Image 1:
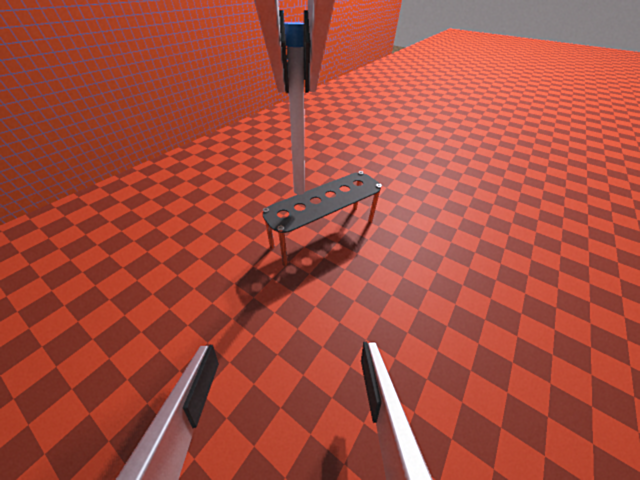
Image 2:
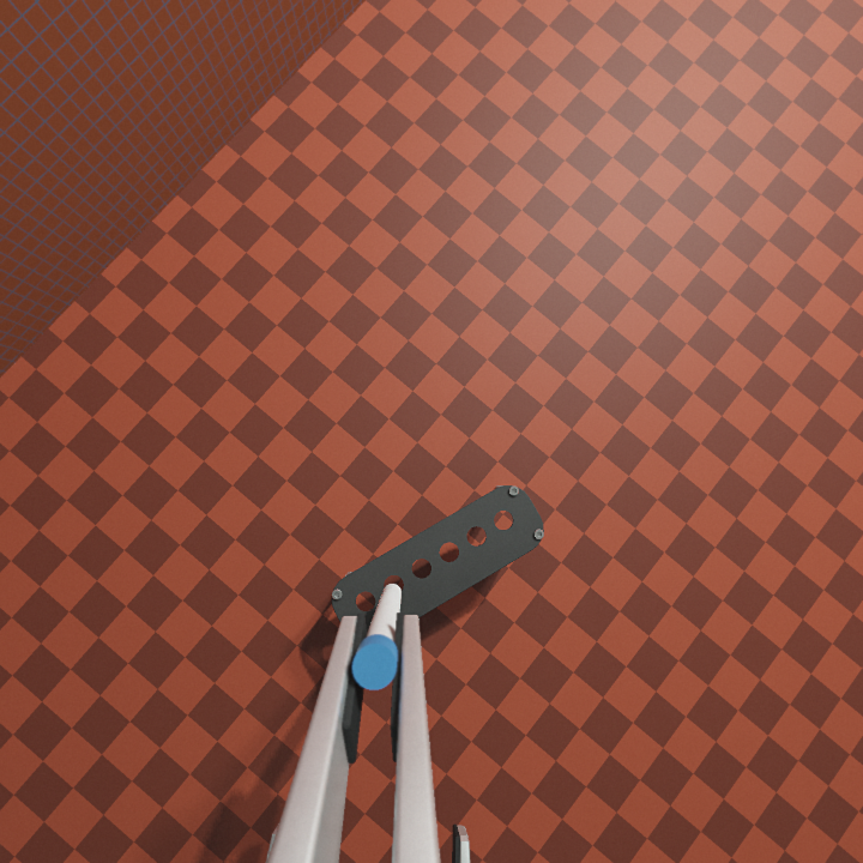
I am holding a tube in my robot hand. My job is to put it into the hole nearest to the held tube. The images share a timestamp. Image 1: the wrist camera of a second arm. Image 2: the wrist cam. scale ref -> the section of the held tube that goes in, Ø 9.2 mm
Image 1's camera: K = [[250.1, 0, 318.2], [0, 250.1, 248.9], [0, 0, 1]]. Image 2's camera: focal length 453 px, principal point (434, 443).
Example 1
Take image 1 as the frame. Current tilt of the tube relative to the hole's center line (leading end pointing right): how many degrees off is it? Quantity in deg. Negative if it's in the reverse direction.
-0.8

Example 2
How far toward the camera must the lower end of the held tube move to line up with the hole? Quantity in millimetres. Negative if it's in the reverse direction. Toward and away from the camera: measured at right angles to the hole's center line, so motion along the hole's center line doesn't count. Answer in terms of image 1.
-0.4

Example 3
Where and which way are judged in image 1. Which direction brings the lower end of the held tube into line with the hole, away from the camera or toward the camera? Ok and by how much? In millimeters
Away, 0.4 mm

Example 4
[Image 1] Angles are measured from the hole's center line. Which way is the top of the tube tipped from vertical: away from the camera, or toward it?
away

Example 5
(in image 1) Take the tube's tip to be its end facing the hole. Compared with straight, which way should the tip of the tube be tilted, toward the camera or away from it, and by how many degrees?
Away from the camera, 3.3°
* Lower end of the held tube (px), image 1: (299, 191)
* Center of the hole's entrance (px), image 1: (299, 206)
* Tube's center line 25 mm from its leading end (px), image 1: (298, 162)
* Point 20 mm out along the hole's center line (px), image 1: (299, 186)
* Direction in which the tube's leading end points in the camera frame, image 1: [-0.03, 0.70, 0.71]
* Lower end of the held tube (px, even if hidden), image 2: (392, 593)
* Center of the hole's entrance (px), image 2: (393, 585)
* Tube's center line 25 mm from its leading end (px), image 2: (389, 604)
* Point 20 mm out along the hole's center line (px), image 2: (391, 595)
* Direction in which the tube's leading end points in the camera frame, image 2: [-0.05, 0.14, 0.99]
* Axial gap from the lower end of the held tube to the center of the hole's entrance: 15.4 mm
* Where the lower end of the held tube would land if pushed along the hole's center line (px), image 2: (393, 585)
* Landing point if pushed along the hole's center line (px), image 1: (299, 206)
